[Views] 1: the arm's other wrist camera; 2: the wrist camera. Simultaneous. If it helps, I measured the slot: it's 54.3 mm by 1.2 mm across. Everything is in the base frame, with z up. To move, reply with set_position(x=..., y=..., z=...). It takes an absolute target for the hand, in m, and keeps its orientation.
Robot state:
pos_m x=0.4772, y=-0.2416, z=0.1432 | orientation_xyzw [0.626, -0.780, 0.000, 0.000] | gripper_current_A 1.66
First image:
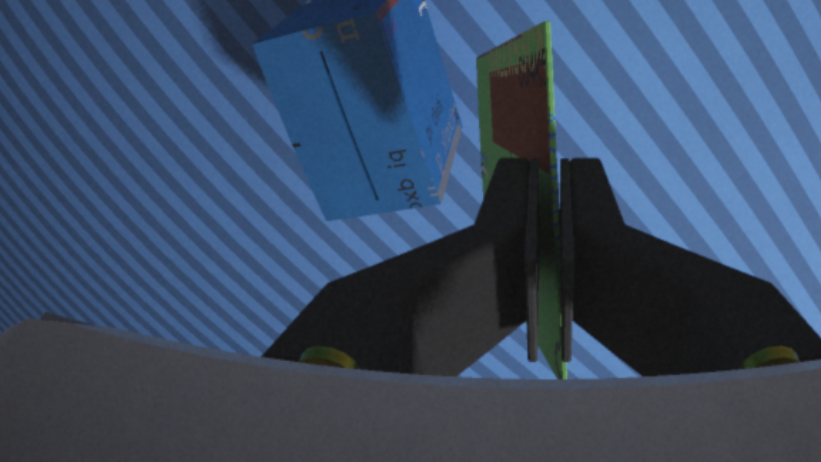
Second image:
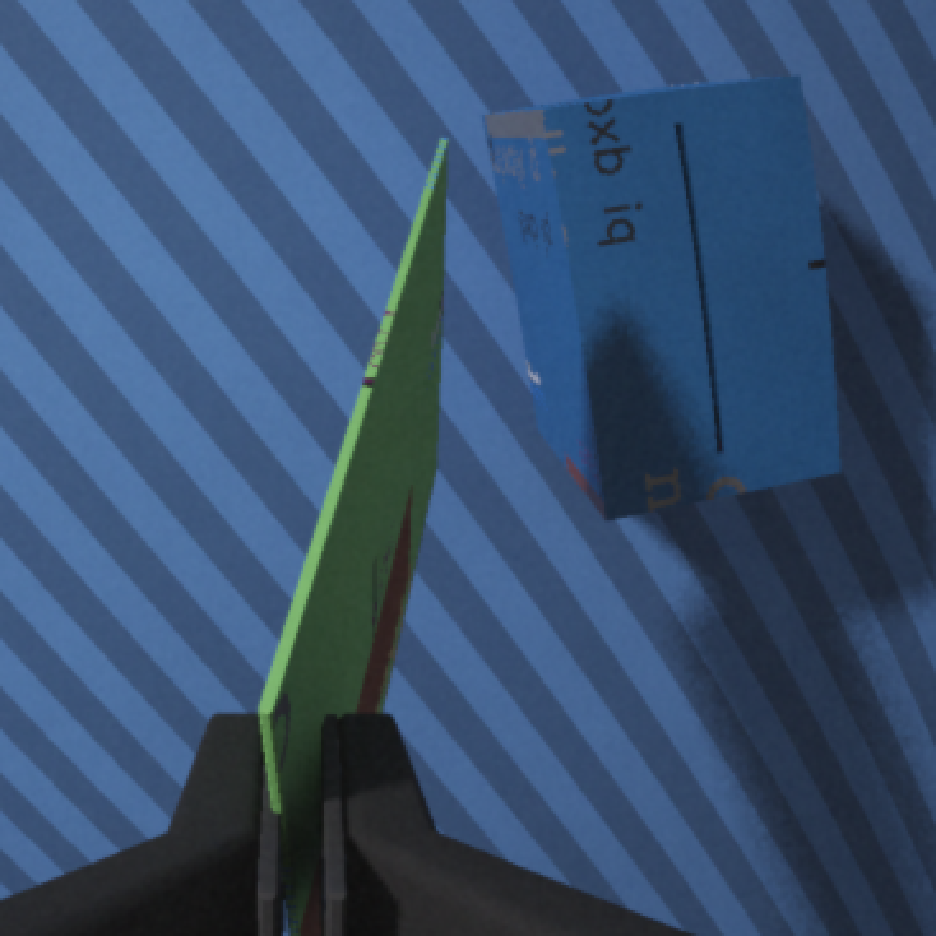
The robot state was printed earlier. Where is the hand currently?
x=0.4772, y=-0.2416, z=0.1432
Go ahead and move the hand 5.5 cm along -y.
set_position(x=0.4772, y=-0.2966, z=0.1432)
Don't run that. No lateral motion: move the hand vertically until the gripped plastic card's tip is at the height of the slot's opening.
set_position(x=0.4772, y=-0.2416, z=0.1245)
